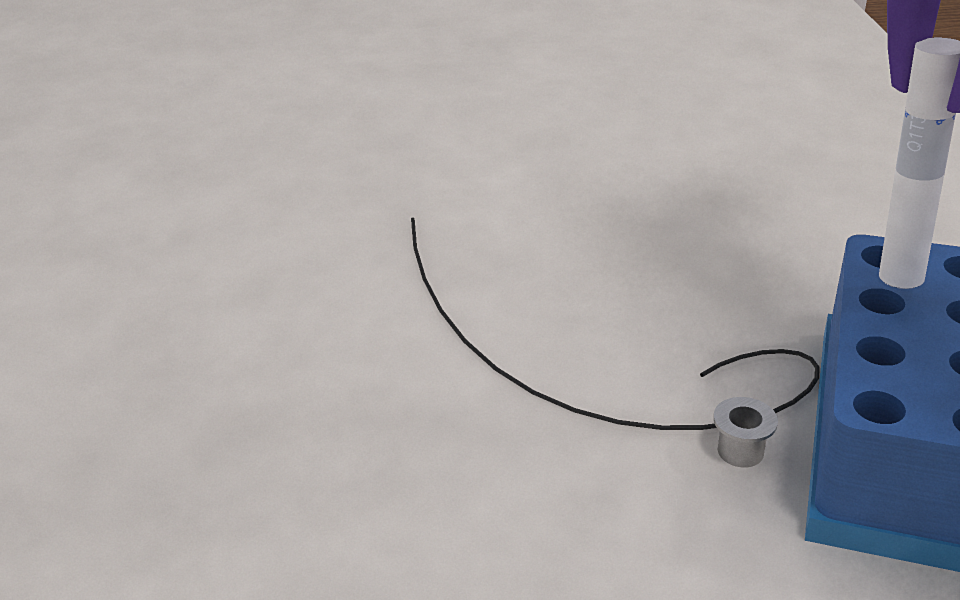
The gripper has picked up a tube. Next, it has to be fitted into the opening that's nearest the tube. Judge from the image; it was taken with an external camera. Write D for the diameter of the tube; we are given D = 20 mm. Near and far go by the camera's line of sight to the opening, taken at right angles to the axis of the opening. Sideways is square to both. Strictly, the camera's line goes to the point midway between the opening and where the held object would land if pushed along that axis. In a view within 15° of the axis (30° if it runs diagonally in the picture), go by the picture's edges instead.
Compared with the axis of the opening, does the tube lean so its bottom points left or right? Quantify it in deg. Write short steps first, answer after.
Bottom at (901, 278)
50 mm back along its center line: (917, 182)
If it were straight, that would be at (923, 184)
The difference has a component of 6.0 px left
At about 2.44 px/mm, that's 6.0 / 2.44 = 2.5 mm
Its top leans asin(2.5 / 50) = 3° that way, so its bottom points right
Answer: 3° right
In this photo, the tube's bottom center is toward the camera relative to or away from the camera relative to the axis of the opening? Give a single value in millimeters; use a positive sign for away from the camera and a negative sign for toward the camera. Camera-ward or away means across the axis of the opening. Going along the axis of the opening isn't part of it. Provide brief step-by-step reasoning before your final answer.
Bottom at (901, 278), opening at (881, 301)
Gap along the axis ≈ 10.0 mm
Pushed straight in, it lands at (897, 295)
Its miss has a component of 8.2 px away from the camera
Scale that way ≈ 1.19 px/mm
Offset = 8.2 / 1.19 = 6.9 mm
Answer: 6.9
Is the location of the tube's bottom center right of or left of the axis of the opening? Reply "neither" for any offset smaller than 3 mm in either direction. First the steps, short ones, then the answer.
Bottom at (901, 278), opening at (881, 301)
Gap along the axis ≈ 10.0 mm
Pushed straight in, it lands at (897, 295)
Its miss has a component of 13.8 px right
Scale that way ≈ 2.27 px/mm
Offset = 13.8 / 2.27 = 6.1 mm
Answer: right
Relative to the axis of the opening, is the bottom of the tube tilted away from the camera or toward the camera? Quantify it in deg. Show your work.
If it were straight, the tube would be seen about 57° from end-on
It's seen about 59° from end-on
Its top leans 59 - 57 = 2° away from the camera, so its bottom points toward the camera
Answer: 2° toward
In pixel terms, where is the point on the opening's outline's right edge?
(905, 305)
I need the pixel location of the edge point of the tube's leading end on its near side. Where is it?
(899, 288)
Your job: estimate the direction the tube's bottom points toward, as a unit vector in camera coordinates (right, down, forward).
[0.07, 0.83, 0.55]
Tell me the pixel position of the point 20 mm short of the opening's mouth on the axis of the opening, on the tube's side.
(889, 265)
